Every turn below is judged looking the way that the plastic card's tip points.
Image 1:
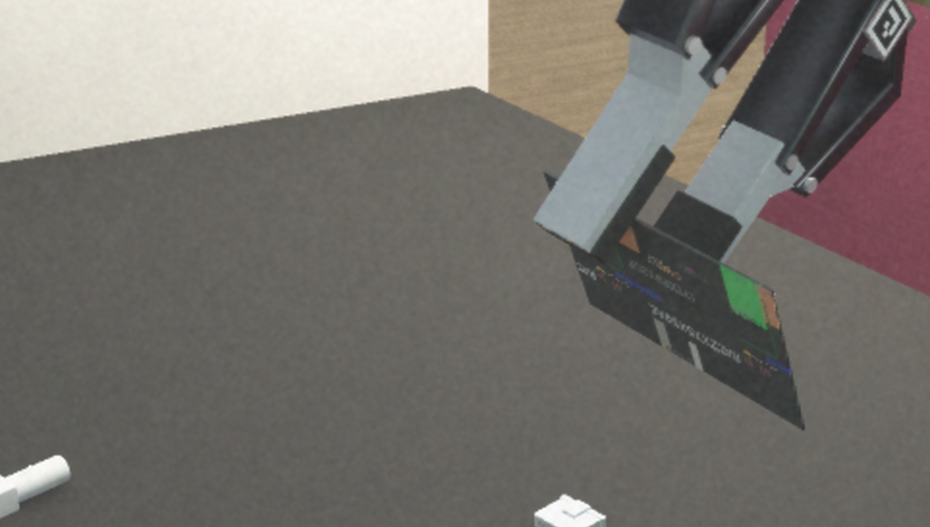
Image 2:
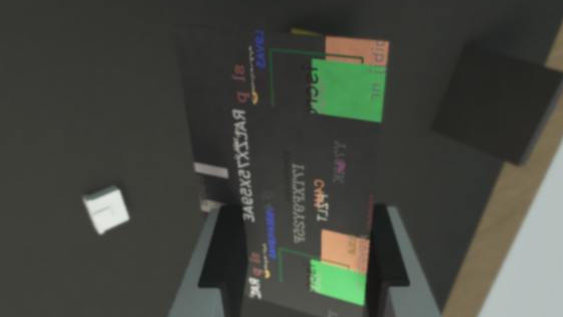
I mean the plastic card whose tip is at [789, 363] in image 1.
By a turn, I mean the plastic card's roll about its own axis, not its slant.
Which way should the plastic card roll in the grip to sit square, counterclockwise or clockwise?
clockwise

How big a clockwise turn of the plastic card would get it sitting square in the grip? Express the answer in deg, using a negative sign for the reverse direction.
23
